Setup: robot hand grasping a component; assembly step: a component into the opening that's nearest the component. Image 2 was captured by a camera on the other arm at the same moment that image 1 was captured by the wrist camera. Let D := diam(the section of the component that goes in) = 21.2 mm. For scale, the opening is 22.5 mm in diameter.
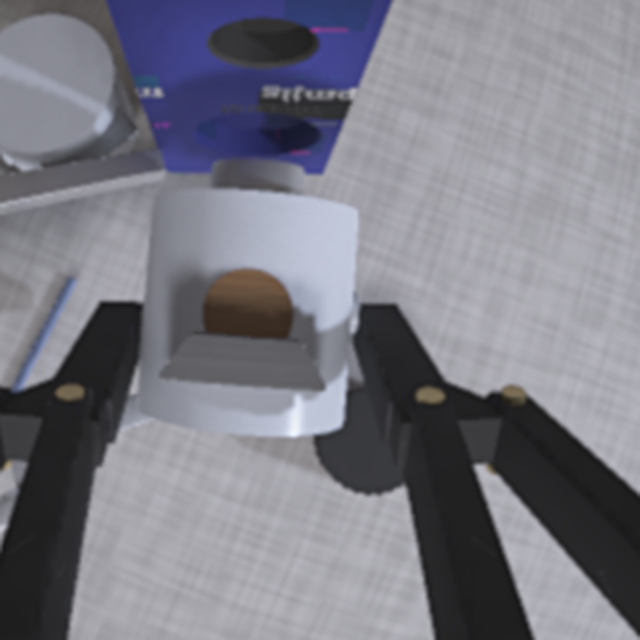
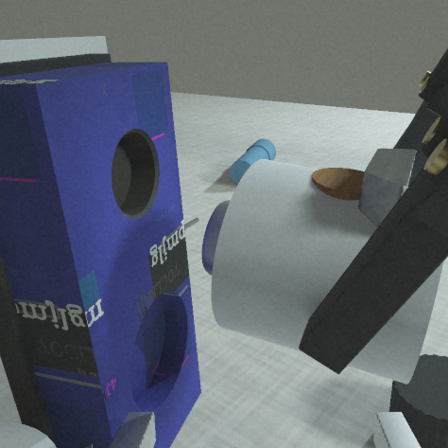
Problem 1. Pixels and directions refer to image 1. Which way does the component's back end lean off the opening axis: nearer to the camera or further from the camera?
further
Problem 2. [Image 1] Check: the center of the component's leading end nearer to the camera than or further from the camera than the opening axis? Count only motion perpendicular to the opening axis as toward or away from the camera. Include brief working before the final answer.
Image 1: leading end at (258, 167), opening at (263, 45)
Image 2: leading end at (218, 237), opening at (137, 174)
Let g be the gap along the axis, d the offset away from image 1's camera, and s the offset to the right in image 1
s ≈ -0.9 mm
In image 1 it looks 27.5 mm out along the axis: 0.89 g + 0.45 d = 27.5
In image 2 it looks 15.4 mm across the axis (down is positive): 0.94 d - 0.34 s = 15.4
Solving: g = 22.8 mm, d = 16.1 mm
Final answer: further
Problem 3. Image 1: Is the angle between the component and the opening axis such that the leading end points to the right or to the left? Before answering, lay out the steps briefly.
Leading end at (258, 167)
50 mm back along its center line: (241, 390)
If it were straight, that would be at (257, 392)
The difference has a component of 16.3 px to the left
At about 4.6 px/mm, that's 16.3 / 4.6 = 3.5 mm
Its back end leans asin(3.5 / 50) = 4° that way, so its leading end points to the right
Final answer: right
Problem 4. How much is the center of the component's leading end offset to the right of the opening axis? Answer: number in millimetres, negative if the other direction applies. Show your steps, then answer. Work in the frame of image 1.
Leading end at (258, 167), opening at (263, 45)
Gap along the axis ≈ 22.6 mm
Pushed straight in, it lands at (259, 75)
Its miss has a component of 3.9 px to the left
Scale that way ≈ 4.44 px/mm
Offset = 3.9 / 4.44 = 0.9 mm
Final answer: -0.9
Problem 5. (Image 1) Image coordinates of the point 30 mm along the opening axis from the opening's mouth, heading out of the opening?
(262, 179)
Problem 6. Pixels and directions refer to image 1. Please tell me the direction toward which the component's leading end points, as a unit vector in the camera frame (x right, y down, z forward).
[0.08, -0.99, 0.12]
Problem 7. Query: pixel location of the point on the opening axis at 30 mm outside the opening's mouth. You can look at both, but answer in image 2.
(242, 181)
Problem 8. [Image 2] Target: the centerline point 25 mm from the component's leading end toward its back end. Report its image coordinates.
(306, 258)
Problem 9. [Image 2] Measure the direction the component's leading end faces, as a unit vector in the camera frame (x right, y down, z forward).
[-0.94, -0.22, 0.27]
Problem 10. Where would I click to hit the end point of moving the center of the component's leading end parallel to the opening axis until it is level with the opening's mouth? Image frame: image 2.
(144, 229)
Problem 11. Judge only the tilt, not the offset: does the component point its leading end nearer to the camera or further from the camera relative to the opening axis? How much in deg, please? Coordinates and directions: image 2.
1° further
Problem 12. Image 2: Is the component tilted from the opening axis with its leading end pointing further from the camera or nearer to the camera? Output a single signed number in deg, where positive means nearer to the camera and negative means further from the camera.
-1
